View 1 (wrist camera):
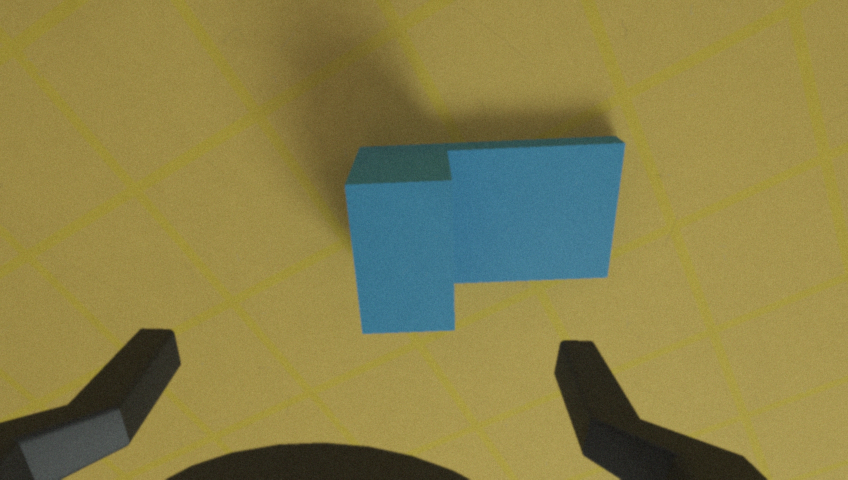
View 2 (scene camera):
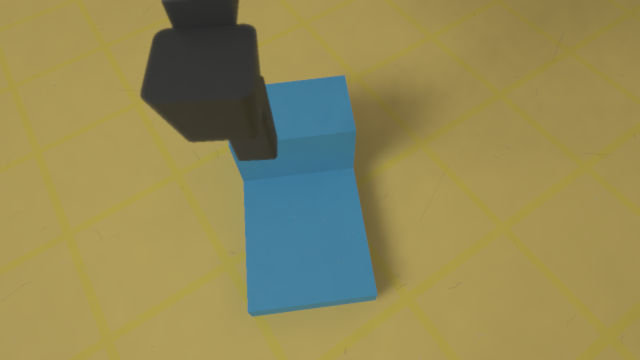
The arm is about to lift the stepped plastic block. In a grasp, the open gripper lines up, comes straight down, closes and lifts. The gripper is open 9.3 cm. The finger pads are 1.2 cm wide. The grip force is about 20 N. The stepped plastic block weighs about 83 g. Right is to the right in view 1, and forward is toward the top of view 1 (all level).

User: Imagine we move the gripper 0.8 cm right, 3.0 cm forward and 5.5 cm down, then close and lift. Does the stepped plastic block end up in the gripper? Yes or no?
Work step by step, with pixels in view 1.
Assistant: Open fingertips: (257, 160) and (551, 170)
Their height above the table: 2.1 cm
Way in: clear.
The fingers overlap it by 1.8 cm from their tips.
Width at the pads: 3.0 cm
Once gripped, the pads press on it head-on.
Weight: about 83 g
Center of mass: (447, 227), 2.8 cm horizontally from the middle of where it's gripped
The pads can hold that.
Answer: Yes
